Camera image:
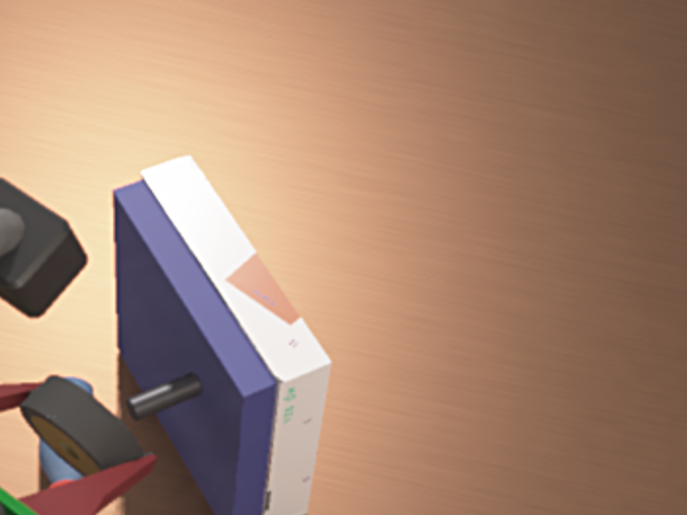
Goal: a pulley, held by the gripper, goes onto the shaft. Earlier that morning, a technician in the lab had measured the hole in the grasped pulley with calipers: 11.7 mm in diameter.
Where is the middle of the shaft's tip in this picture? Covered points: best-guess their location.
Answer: (130, 410)

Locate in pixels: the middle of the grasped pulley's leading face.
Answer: (96, 416)

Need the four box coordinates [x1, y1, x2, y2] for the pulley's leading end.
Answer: [49, 373, 145, 459]

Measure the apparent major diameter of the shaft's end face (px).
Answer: 21 px

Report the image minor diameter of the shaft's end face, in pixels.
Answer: 5 px

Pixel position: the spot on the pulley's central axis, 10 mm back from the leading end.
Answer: (78, 436)

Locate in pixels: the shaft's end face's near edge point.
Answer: (132, 409)

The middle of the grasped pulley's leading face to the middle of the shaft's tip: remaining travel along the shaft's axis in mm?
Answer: 12.6 mm

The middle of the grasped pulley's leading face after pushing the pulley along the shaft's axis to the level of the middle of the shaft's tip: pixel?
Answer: (127, 404)

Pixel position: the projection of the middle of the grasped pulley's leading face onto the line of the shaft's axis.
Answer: (99, 423)

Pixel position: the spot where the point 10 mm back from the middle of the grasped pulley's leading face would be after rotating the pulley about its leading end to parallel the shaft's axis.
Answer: (71, 427)

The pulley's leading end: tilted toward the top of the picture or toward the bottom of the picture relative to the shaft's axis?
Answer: up

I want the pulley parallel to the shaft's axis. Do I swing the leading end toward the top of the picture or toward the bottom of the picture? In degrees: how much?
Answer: down, 25.4°

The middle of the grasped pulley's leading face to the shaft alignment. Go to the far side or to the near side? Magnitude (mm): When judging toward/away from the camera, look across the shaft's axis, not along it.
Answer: Hard to tell from this view: probably between 2.0 mm to the near side and 11.0 mm to the far side. I'd look again from closer, or from another side.

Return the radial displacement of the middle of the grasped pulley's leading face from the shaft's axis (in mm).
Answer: 2.6 mm
